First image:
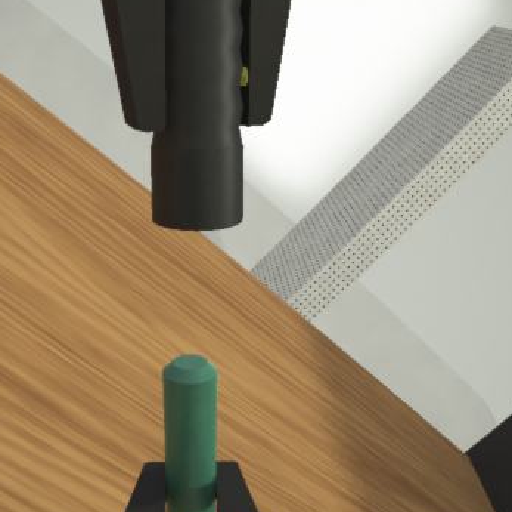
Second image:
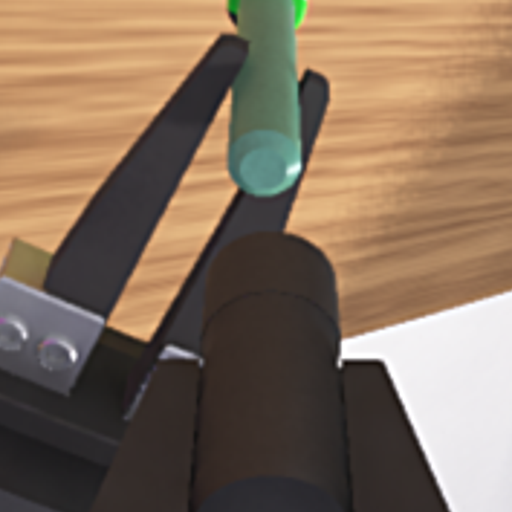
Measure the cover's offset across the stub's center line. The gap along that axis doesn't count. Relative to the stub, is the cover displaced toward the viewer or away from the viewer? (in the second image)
Away from the viewer
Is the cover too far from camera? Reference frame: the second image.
Yes
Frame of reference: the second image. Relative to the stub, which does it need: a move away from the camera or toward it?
toward
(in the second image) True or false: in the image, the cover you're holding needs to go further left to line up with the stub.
True
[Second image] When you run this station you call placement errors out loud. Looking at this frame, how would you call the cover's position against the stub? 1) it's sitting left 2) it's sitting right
2
